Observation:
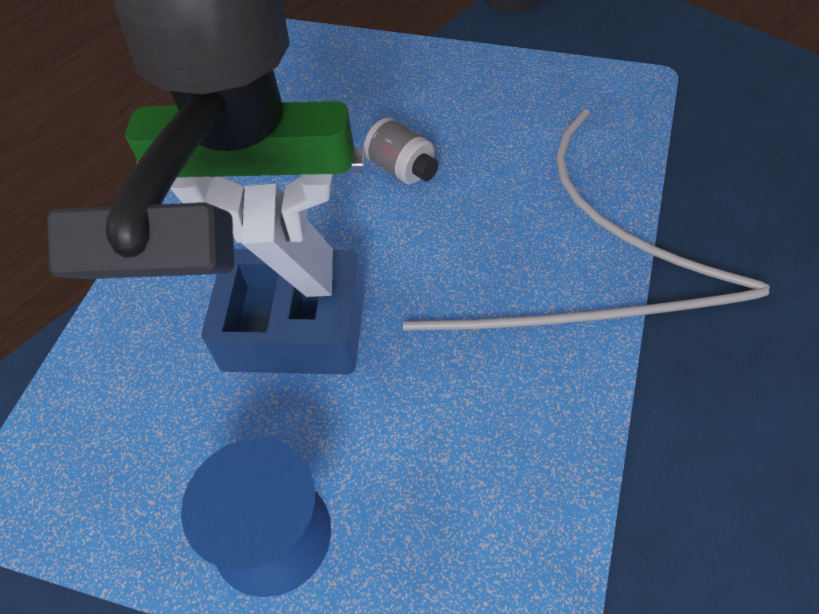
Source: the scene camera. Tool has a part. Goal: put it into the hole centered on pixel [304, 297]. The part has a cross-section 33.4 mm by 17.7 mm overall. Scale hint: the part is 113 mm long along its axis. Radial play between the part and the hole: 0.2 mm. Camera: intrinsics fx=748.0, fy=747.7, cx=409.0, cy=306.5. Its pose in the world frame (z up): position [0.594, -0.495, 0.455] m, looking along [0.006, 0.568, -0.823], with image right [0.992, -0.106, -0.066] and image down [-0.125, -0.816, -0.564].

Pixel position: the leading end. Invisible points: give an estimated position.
x=319, y=272
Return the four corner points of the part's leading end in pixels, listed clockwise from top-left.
x=307, y=250, x=332, y=248, x=331, y=295, x=306, y=296
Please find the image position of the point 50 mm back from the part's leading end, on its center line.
x=296, y=249
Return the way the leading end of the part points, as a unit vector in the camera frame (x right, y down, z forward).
[0.18, 0.24, 0.95]
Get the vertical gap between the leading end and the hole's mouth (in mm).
10.0 mm
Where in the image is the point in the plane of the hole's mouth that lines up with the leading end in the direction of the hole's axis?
x=322, y=281
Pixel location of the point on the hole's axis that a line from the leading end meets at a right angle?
x=302, y=289
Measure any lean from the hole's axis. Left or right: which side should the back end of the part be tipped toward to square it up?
Right
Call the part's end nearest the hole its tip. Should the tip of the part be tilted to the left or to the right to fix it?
The tip should be tilted to the left.
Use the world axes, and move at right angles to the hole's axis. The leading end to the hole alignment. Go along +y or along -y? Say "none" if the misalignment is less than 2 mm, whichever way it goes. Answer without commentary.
-y
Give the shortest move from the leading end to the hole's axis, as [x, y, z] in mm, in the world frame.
[-12.3, -12.4, 0.0]
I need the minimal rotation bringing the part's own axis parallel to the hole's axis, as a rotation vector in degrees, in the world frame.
[-19, 9, 0]
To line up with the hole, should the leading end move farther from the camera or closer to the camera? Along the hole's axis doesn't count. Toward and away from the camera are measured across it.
Closer
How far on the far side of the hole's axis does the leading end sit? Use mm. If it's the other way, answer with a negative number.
9.8
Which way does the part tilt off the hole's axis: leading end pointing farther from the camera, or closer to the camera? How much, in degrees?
Farther, 17 deg
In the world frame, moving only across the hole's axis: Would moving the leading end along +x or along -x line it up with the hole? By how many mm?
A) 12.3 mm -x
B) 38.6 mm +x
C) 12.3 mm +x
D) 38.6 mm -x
A
